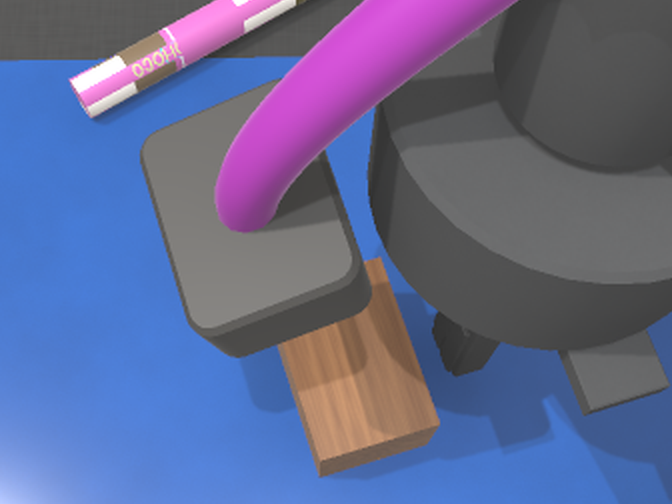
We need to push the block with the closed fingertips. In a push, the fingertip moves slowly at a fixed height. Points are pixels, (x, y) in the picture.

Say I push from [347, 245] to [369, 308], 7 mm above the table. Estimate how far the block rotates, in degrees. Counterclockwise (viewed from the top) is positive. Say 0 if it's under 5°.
-11
